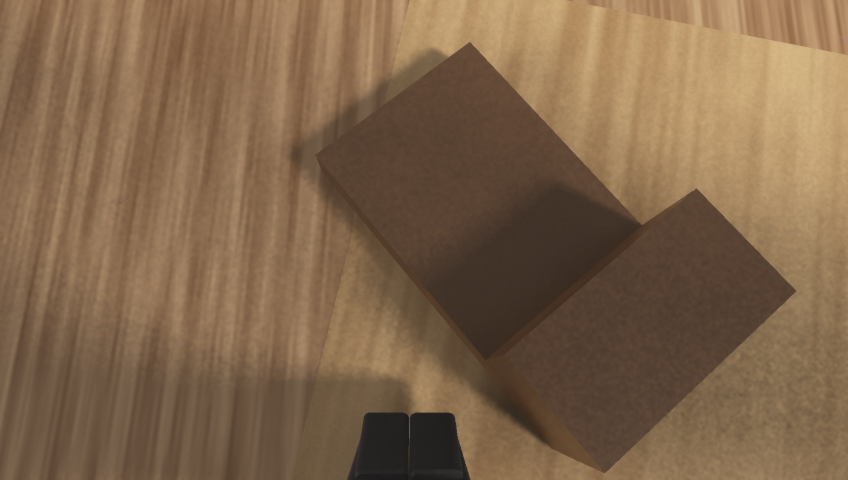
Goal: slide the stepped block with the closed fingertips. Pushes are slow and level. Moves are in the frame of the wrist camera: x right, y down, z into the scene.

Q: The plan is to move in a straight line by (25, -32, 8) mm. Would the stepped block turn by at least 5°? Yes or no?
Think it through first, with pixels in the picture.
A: The push goes from (409, 463) to (516, 314).
In the picture, it goes mostly up.
The center of mass is at (550, 269). Projected to the push's height, it's at (544, 274).
The push's line passes through the center of mass.
Pushing up, through the center of mass, slides it with almost no turn.
Answer: No

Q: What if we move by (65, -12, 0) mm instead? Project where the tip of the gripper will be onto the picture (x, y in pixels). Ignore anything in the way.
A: (709, 410)

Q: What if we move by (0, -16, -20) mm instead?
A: (406, 418)
